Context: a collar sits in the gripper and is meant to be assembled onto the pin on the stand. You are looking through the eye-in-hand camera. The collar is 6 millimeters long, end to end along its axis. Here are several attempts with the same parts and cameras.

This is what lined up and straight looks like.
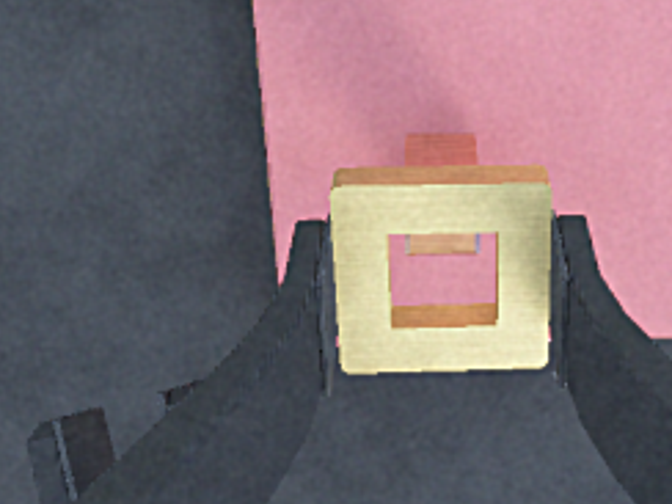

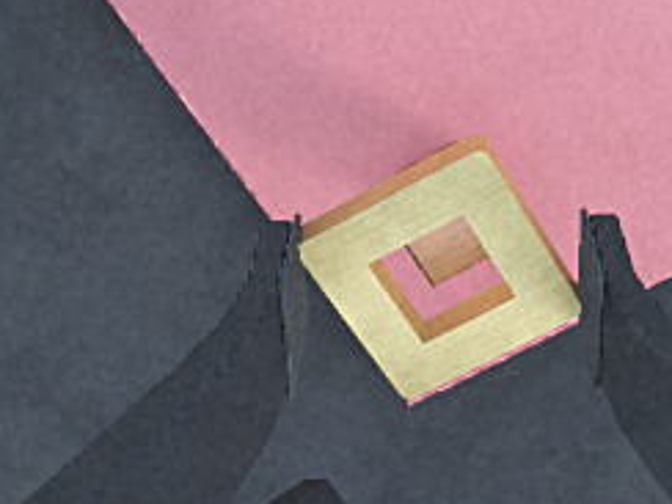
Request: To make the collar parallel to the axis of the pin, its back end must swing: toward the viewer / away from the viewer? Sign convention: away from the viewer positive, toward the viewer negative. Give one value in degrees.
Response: 0

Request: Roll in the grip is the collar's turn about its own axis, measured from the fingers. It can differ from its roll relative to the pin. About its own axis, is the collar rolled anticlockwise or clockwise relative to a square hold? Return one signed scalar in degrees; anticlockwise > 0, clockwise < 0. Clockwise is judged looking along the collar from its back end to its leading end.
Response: 29

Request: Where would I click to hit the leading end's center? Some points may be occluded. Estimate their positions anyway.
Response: (442,259)

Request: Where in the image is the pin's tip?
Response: (446,244)

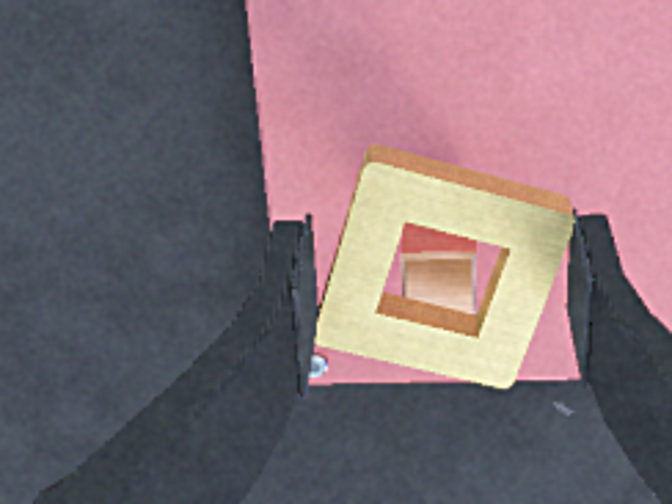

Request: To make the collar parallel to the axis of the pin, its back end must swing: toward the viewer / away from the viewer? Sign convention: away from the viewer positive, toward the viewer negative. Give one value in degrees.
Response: 4

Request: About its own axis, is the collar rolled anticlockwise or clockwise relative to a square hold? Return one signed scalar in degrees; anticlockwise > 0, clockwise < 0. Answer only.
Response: -18

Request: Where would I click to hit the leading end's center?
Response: (442,259)

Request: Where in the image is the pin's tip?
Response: (439,287)

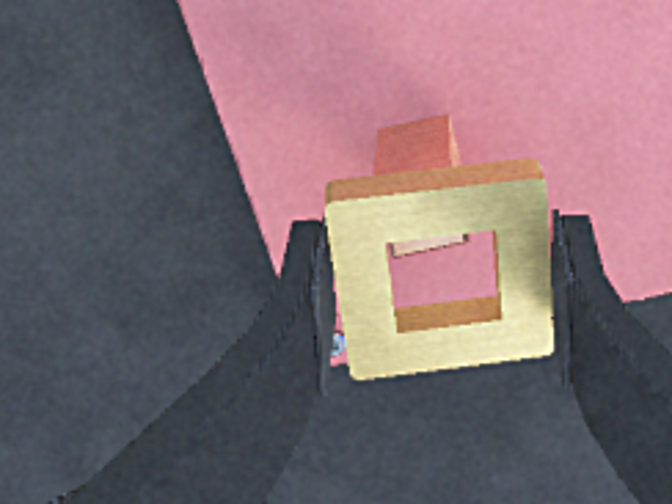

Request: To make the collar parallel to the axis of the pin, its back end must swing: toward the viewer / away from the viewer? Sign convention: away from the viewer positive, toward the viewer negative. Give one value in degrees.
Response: -2

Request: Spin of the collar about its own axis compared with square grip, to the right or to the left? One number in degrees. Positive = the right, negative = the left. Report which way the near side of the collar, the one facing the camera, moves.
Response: -4

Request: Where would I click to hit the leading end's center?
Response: (441,258)

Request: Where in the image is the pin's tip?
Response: (421,219)

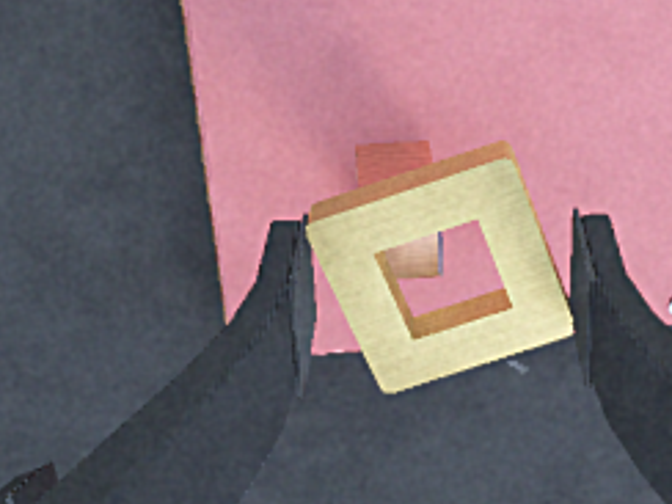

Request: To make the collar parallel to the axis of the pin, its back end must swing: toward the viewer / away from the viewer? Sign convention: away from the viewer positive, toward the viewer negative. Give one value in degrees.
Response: 7

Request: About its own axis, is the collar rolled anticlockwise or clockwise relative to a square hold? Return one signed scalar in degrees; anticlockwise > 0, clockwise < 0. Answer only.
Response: 19

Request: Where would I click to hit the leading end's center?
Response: (444,259)

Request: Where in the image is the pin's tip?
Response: (403,250)
